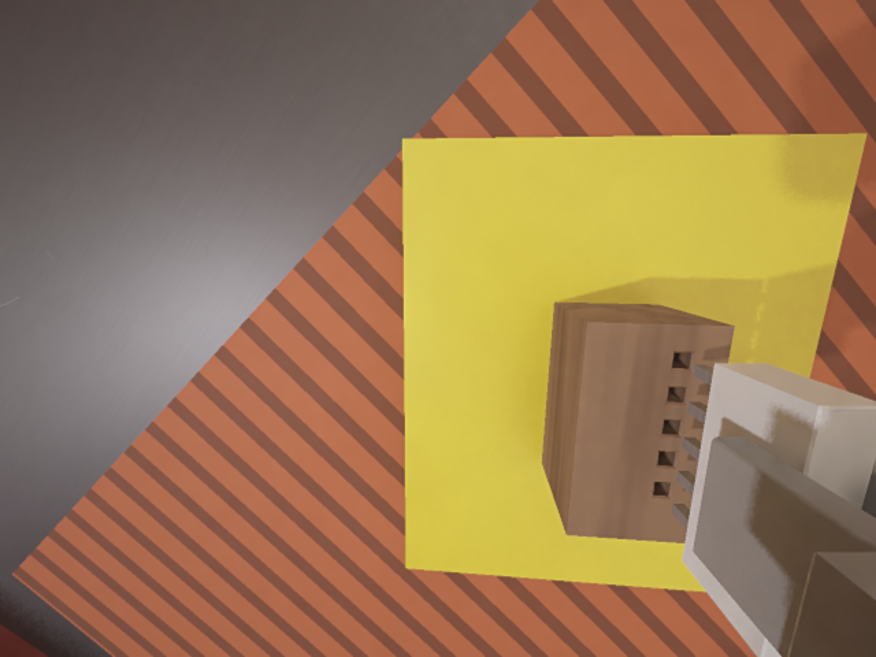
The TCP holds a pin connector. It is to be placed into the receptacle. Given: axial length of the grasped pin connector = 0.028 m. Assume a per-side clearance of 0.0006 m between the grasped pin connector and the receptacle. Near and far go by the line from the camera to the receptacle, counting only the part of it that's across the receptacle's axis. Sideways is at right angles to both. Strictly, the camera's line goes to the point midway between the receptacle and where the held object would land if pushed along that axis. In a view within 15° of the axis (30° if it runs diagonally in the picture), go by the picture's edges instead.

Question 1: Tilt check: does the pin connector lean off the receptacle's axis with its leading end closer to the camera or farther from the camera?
closer

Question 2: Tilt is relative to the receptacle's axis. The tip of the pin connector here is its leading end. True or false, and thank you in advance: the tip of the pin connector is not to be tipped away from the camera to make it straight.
False

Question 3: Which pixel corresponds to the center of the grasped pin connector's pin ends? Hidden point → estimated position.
(687, 442)

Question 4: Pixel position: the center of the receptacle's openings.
(672, 428)

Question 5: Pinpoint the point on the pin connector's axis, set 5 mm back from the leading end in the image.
(704, 455)

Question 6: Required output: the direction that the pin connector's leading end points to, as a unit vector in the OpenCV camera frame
[0.00, -0.21, 0.98]

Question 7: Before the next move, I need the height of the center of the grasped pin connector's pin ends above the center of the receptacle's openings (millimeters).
6 mm

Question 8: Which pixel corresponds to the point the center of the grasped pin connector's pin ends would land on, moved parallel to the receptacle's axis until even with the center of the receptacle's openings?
(671, 428)

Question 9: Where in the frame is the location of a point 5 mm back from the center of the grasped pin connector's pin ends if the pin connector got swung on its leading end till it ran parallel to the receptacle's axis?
(702, 455)
